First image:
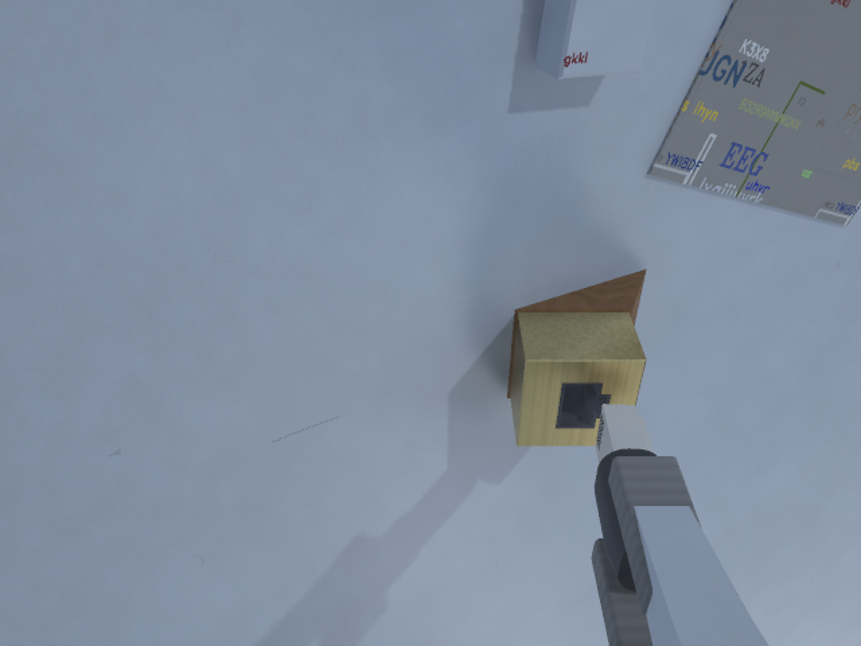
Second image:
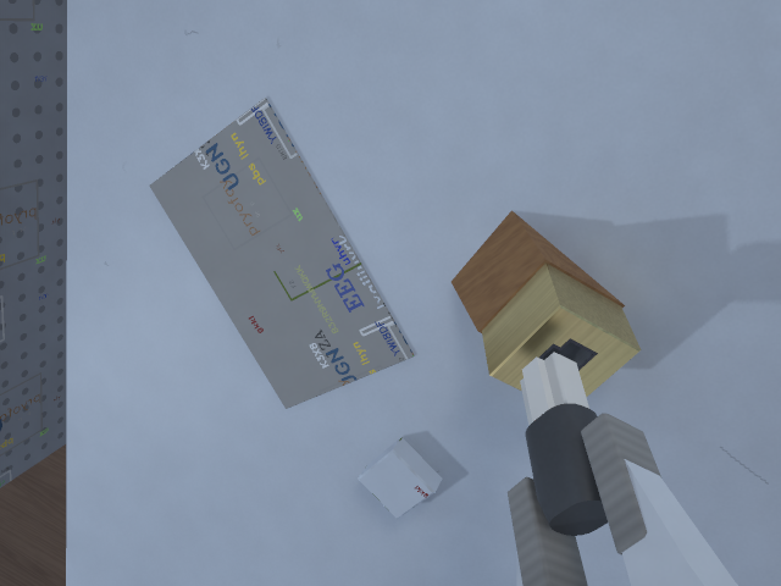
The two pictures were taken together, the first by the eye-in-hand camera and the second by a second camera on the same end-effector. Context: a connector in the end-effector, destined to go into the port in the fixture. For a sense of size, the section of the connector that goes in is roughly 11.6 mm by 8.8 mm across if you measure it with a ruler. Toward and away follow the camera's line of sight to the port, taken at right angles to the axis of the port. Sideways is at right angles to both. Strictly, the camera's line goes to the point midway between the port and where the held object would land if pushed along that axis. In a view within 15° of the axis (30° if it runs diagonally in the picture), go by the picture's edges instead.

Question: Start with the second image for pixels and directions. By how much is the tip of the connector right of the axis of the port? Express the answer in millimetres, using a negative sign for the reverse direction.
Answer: -4.1
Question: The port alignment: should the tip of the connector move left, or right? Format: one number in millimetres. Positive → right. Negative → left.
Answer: 4.1
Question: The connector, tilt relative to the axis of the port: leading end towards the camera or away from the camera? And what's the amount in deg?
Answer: towards, 4.8°
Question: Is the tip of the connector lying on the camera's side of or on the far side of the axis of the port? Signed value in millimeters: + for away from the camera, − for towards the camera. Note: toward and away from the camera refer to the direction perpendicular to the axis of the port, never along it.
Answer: -5.1
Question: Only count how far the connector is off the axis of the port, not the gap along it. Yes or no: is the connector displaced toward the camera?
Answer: Yes
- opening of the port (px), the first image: (578, 406)
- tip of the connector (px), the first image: (614, 425)
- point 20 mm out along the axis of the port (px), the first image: (595, 477)
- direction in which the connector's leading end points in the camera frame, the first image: [0.05, -0.54, 0.84]
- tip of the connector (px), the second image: (547, 371)
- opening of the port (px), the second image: (564, 364)
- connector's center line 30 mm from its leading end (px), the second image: (575, 488)
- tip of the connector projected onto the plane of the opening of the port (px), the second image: (542, 353)
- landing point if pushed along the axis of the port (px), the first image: (609, 405)
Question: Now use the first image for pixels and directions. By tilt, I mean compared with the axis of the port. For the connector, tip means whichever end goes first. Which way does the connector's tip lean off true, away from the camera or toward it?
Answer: Away
